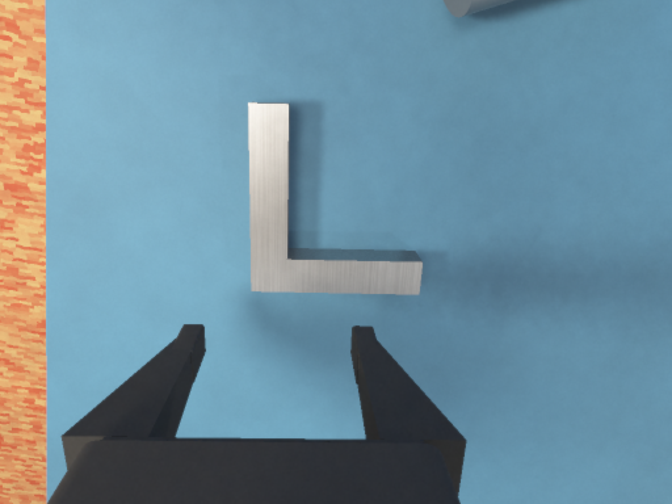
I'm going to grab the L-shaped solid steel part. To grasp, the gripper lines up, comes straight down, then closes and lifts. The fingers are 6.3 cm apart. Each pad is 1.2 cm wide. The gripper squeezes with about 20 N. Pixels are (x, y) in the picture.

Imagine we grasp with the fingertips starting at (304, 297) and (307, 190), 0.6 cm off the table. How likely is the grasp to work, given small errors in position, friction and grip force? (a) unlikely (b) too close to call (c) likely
b
